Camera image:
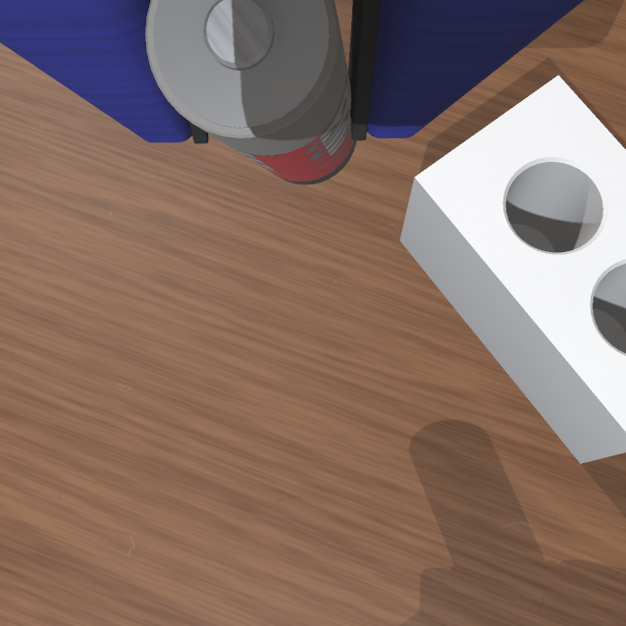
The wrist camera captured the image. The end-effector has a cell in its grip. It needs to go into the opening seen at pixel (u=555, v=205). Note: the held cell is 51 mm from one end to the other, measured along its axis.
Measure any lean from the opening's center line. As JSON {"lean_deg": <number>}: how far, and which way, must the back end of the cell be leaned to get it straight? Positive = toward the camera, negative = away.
{"lean_deg": -21}

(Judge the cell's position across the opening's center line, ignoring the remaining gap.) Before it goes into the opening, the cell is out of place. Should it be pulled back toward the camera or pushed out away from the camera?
Pushed out

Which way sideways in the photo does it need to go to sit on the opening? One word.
right
